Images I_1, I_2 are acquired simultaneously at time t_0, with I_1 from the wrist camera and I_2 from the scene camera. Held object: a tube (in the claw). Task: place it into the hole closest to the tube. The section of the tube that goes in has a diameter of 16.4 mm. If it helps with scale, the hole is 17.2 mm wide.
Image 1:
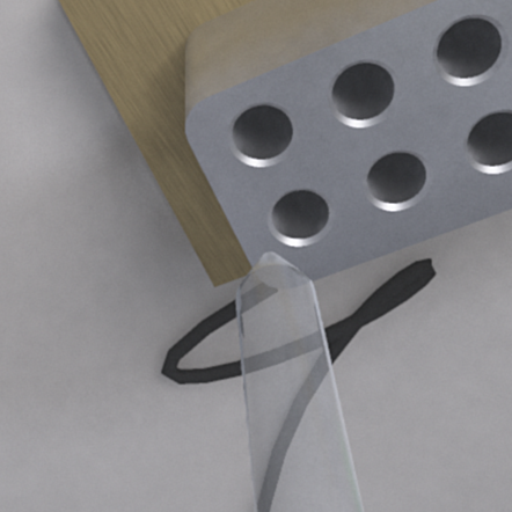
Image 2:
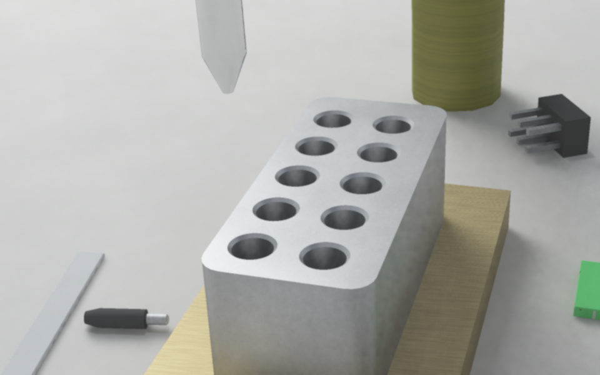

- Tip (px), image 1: (269, 259)
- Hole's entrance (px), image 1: (262, 135)
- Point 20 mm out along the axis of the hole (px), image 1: (268, 169)
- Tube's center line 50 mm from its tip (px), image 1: (293, 415)
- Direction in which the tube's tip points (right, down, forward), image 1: [0.00, -0.51, 0.86]
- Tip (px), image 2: (228, 91)
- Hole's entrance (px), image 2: (252, 246)
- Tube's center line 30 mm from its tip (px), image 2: (220, 13)
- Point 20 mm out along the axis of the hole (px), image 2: (249, 202)
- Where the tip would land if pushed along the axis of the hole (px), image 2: (241, 247)
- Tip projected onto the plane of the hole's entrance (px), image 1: (251, 125)
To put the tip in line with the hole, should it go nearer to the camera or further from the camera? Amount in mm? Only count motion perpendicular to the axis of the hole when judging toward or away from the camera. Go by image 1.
Further, 3.5 mm
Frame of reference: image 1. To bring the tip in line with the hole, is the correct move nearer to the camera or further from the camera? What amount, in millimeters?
Further, 3.5 mm
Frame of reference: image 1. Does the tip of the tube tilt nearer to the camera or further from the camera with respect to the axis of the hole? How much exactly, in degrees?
Further, 1°
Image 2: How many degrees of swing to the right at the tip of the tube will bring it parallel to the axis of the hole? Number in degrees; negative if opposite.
-1
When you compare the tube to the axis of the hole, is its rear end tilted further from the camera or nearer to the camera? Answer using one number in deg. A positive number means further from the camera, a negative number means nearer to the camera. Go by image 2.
+1
